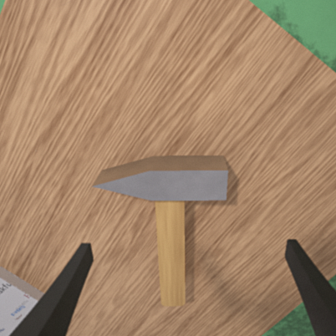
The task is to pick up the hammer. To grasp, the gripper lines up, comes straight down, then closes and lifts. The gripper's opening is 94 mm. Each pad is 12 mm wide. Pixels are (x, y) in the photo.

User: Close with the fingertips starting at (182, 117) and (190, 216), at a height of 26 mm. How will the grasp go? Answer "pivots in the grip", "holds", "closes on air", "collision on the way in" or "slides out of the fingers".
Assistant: holds
